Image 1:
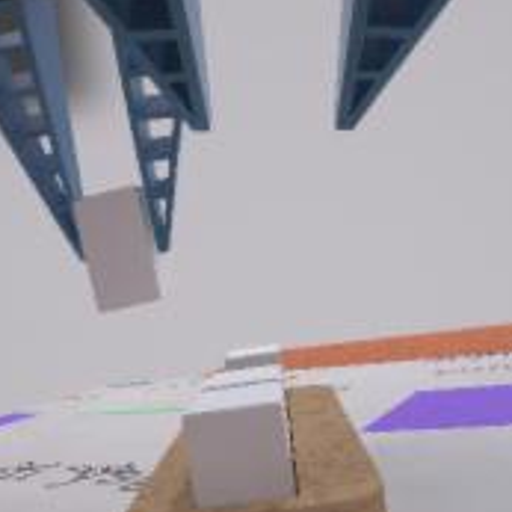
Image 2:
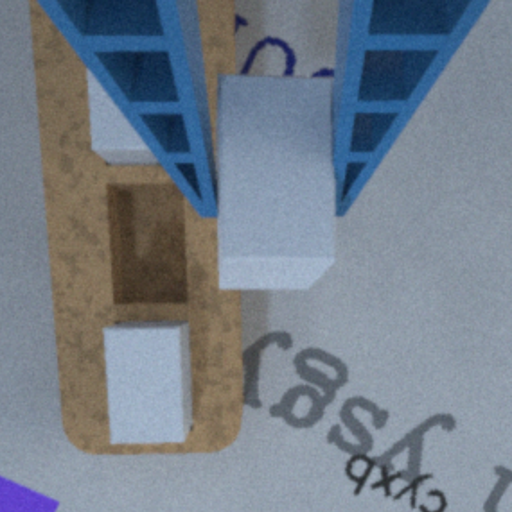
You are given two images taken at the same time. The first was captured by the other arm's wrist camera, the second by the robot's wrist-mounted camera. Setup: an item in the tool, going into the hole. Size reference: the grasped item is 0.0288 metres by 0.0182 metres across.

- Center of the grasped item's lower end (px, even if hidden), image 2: [262, 218]
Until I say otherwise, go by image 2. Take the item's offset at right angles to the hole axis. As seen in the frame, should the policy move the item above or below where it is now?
Below
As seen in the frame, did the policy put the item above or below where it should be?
Above
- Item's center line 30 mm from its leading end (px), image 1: [115, 198]
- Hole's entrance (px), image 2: [147, 244]
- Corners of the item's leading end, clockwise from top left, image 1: [101, 313], [119, 297], [172, 285], [160, 299]
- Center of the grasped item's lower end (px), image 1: [138, 298]
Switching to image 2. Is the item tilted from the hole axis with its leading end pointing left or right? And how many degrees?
Left, 4 degrees
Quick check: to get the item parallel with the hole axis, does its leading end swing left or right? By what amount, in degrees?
Right, 4 degrees
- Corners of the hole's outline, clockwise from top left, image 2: [106, 183], [183, 183], [188, 303], [113, 304]
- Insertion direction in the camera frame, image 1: [0.14, 0.99, 0.08]
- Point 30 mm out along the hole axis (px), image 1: [242, 318]
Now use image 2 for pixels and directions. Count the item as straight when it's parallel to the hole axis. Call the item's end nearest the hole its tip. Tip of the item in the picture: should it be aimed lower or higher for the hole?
higher
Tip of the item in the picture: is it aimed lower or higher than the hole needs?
lower
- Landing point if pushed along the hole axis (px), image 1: [159, 433]
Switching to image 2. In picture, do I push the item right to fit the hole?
No
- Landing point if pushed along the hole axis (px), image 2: [260, 233]
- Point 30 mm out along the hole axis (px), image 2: [126, 236]
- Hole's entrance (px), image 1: [257, 418]
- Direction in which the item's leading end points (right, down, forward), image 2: [-0.12, -0.06, 0.99]
